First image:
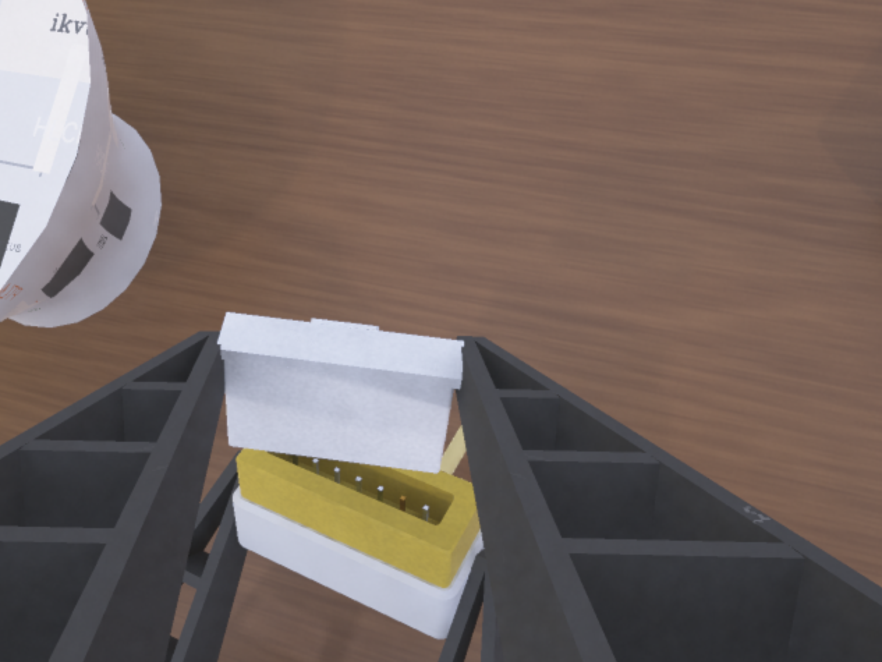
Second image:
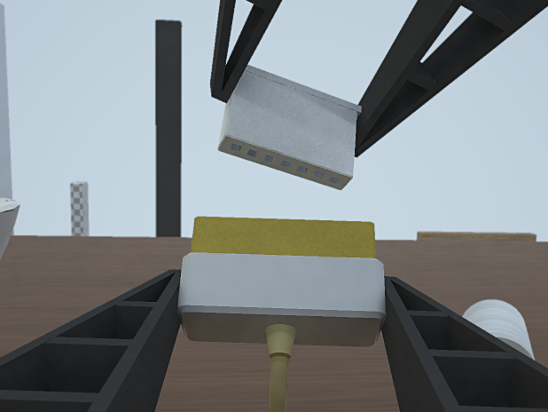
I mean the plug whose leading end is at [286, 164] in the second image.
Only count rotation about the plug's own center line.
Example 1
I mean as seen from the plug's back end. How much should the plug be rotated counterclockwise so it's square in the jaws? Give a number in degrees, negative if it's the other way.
7
